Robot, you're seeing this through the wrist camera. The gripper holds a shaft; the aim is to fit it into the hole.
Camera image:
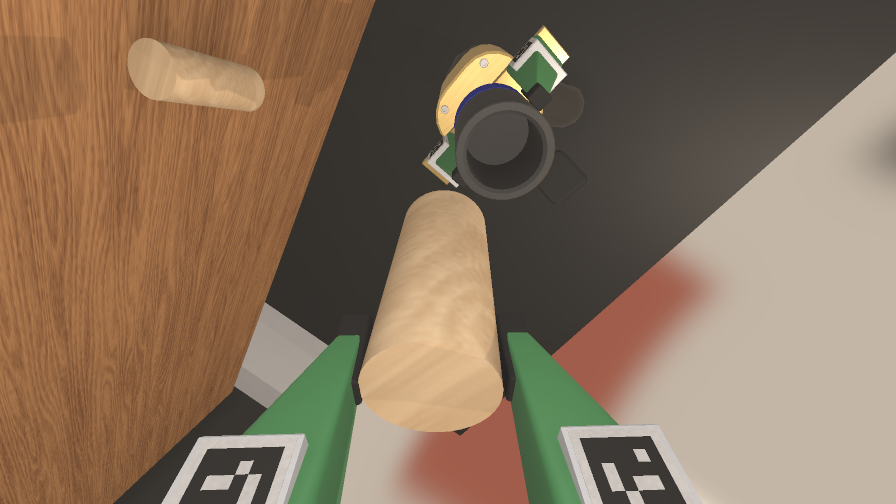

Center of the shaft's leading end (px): (444, 227)
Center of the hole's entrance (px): (505, 154)
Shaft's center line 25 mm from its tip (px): (441, 264)
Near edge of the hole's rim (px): (500, 114)
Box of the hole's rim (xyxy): [466, 114, 543, 190]
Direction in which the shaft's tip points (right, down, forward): [0.03, -0.55, 0.83]
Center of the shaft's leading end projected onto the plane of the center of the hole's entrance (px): (445, 200)
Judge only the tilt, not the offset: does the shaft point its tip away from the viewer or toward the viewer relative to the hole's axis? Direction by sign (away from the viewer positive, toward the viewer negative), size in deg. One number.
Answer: -1
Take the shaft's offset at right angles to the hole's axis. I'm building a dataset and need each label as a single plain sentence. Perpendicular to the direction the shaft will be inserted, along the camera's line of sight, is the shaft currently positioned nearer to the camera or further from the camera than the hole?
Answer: It is positioned further from the camera.
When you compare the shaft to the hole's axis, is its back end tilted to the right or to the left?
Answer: Left
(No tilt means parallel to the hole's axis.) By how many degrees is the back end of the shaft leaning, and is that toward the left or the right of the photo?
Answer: 2°, toward the left.
